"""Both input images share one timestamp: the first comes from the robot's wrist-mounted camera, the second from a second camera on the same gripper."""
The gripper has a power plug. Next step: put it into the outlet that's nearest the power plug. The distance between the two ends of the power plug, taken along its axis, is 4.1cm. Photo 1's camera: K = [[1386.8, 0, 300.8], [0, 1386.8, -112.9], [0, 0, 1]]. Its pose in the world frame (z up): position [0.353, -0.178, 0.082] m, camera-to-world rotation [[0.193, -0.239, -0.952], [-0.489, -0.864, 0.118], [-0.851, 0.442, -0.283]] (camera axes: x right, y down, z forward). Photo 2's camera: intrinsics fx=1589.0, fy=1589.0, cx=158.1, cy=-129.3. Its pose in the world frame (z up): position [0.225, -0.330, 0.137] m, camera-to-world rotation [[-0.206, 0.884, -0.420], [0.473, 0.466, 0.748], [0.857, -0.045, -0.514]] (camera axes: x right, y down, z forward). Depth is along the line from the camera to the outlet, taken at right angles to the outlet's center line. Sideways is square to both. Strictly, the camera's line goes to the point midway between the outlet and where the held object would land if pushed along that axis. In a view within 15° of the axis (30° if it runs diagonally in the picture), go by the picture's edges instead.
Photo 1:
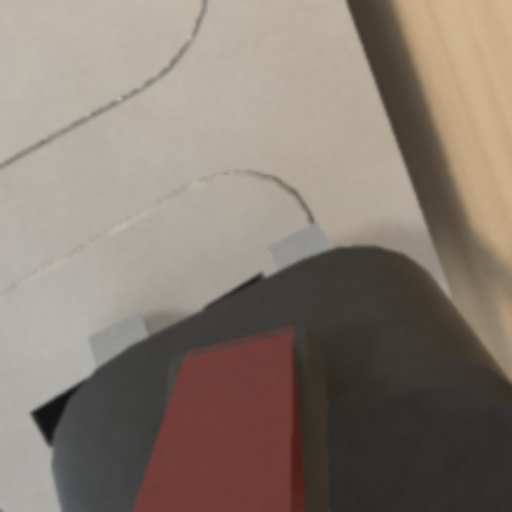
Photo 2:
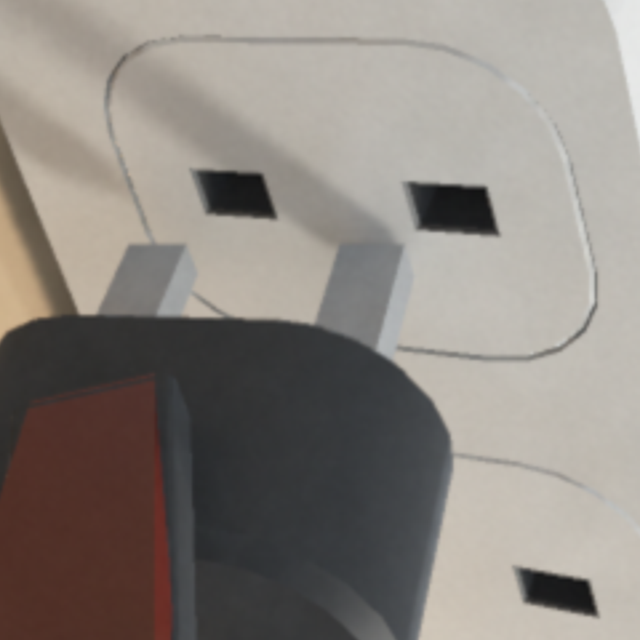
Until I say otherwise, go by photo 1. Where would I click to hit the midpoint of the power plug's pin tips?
(208, 290)
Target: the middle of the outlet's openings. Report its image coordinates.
(157, 357)
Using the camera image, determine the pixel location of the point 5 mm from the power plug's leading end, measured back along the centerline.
(220, 314)
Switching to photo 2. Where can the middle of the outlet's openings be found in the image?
(337, 201)
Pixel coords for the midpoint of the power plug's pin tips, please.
(268, 255)
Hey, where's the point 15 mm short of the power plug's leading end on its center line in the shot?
(224, 376)
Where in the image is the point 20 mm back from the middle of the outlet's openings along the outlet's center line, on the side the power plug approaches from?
(255, 357)
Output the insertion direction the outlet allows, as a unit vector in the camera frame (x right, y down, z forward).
[0.43, -0.50, 0.76]
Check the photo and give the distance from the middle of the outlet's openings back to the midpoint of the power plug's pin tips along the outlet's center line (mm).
2
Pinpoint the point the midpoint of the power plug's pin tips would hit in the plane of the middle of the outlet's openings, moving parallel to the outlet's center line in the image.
(275, 243)
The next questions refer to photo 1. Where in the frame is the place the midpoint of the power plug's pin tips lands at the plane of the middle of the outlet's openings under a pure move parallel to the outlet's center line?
(203, 282)
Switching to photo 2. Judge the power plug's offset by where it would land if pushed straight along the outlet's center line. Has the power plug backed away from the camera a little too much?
Yes
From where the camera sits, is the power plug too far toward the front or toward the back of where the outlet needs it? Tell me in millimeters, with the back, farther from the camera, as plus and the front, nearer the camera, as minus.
+10 mm
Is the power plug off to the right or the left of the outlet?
It's off to the left.
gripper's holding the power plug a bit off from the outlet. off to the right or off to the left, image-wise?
to the left
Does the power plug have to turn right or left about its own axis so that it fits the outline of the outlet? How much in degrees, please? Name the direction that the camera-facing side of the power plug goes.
1° left
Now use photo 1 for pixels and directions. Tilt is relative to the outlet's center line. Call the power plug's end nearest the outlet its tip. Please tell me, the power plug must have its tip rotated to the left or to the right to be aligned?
To the left.
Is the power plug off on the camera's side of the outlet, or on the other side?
the camera's side
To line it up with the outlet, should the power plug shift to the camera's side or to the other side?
the other side
